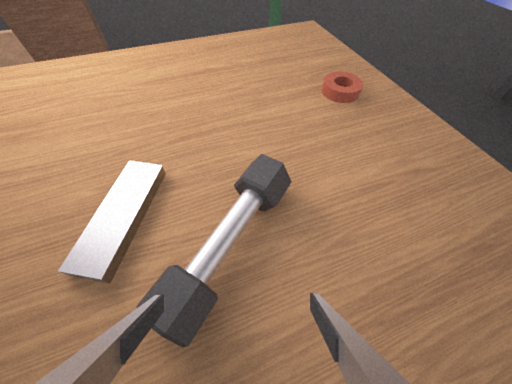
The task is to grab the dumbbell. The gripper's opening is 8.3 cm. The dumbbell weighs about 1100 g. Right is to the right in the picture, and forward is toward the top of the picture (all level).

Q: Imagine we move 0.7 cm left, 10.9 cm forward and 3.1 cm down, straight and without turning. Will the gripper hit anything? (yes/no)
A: no

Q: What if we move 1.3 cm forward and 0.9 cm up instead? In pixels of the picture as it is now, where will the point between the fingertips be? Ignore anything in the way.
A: (236, 273)

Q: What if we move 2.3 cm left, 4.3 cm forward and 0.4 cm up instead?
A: (204, 229)

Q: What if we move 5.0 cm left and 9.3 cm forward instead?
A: (180, 174)

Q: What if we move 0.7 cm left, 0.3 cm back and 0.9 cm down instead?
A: (226, 310)
